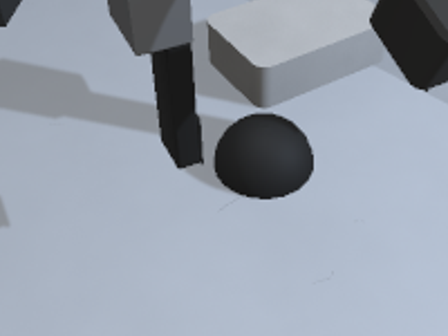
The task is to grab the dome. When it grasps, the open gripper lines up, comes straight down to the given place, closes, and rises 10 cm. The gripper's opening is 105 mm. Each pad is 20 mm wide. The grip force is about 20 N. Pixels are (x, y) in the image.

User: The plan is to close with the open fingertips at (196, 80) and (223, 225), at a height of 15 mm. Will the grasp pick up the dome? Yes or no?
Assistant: No
